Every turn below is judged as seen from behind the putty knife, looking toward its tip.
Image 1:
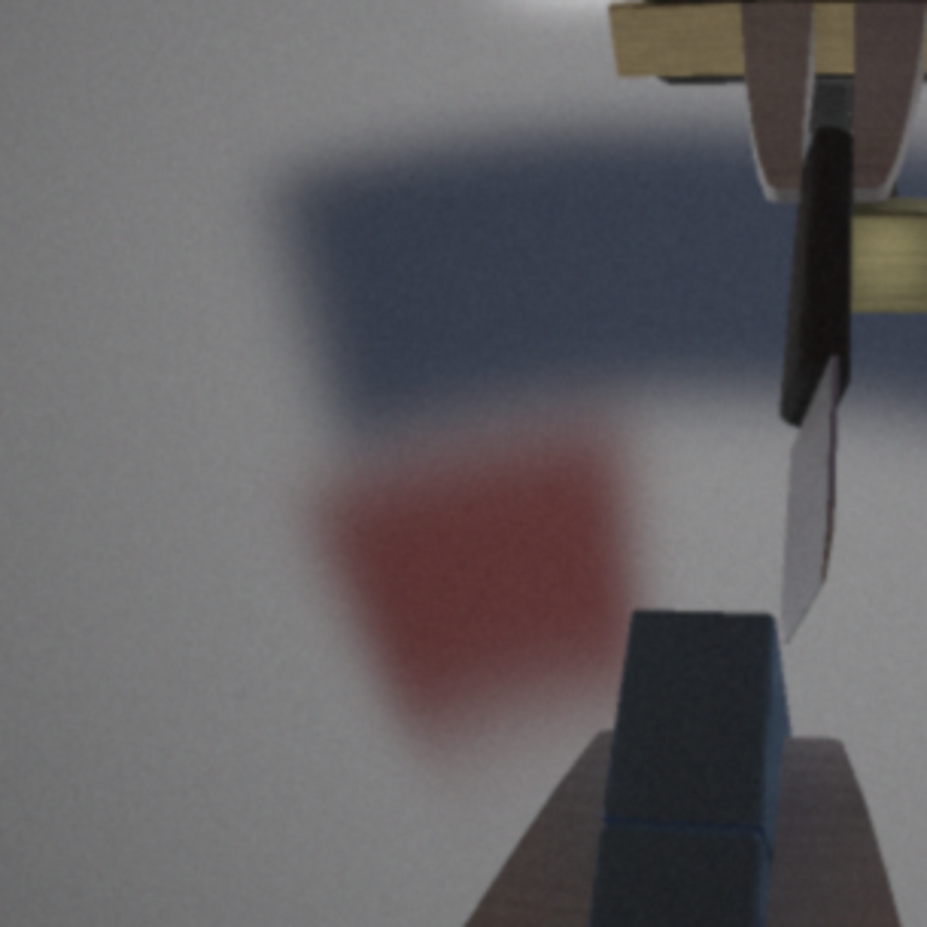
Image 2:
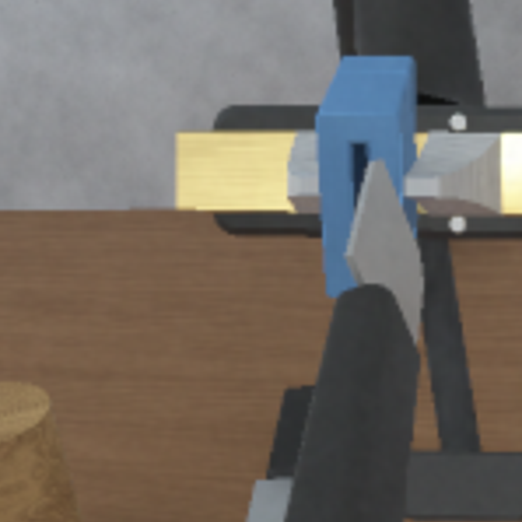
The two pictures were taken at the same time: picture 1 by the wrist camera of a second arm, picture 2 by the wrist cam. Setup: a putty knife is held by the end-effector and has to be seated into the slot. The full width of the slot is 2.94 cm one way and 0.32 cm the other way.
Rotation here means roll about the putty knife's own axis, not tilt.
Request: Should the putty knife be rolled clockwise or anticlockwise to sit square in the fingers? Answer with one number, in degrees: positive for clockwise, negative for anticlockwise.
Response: 18

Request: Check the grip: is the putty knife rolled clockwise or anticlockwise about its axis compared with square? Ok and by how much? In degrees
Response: Anticlockwise, 18°
